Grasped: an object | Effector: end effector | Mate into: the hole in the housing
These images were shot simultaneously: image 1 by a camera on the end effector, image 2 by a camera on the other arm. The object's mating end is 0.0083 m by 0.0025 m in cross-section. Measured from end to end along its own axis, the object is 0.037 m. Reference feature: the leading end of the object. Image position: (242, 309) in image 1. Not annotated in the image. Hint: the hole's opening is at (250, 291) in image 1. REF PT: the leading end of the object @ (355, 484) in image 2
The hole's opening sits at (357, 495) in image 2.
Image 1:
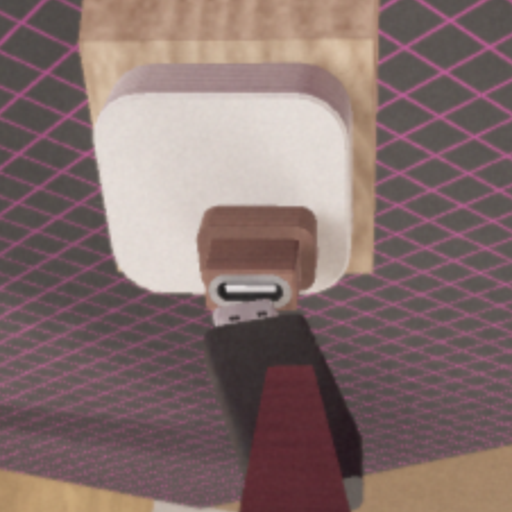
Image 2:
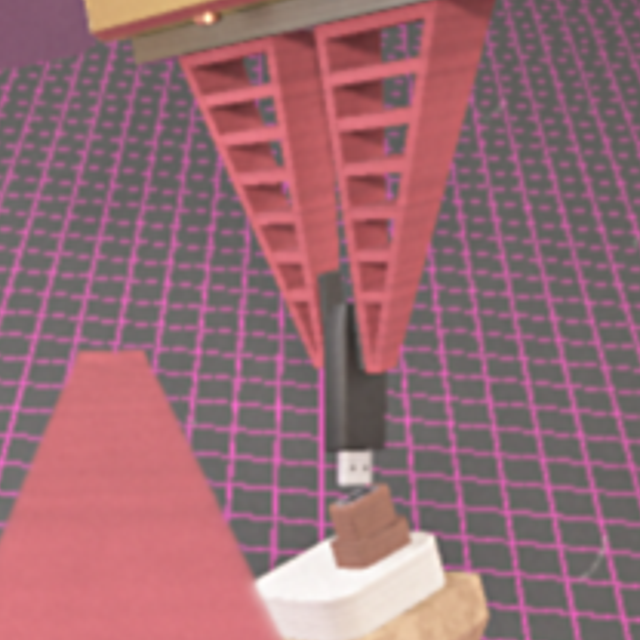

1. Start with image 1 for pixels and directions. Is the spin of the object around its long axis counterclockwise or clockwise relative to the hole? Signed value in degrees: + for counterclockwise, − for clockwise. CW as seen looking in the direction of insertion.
-1.7
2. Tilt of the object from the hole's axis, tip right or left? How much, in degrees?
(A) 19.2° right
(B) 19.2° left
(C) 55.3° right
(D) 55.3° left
B
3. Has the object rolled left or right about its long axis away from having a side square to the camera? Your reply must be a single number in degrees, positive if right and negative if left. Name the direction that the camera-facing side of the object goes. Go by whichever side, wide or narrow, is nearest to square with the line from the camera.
15.3
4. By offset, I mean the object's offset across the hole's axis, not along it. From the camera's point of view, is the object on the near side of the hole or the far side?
The far side.
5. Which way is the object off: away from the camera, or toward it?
away
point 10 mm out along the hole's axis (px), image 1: (241, 335)
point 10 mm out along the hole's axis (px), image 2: (345, 451)
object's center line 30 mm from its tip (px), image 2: (355, 338)
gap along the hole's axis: 0.3 cm
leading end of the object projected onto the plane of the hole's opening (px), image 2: (358, 496)
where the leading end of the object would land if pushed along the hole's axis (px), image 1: (245, 297)
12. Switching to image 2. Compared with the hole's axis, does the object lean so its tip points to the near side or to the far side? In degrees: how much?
near side, 12.3°
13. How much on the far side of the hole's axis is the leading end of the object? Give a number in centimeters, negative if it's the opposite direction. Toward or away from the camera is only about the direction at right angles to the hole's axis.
-0.1
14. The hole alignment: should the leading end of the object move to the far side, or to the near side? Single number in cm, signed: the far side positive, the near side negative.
0.1
